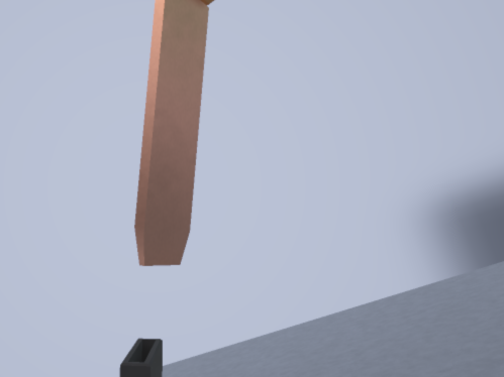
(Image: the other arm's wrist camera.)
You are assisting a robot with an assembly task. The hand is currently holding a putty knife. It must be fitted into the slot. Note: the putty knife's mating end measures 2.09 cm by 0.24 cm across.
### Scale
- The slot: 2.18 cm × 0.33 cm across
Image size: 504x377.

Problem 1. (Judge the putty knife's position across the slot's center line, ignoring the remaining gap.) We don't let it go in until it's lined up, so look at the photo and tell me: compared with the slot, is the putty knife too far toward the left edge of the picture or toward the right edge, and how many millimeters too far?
Toward the right edge, 3.8 mm
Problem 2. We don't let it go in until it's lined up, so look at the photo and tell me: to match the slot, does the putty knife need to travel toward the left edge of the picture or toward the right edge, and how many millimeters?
Toward the left edge, 3.8 mm
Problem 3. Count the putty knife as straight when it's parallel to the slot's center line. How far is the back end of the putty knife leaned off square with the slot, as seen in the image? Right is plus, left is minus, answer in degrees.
4.8°
